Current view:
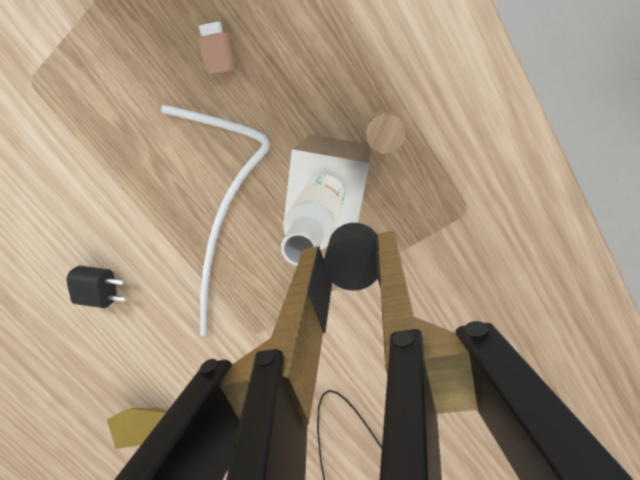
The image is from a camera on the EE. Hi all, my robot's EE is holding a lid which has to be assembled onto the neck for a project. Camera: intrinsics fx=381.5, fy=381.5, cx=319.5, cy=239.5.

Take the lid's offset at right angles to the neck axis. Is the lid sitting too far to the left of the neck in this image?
No
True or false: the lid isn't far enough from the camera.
True
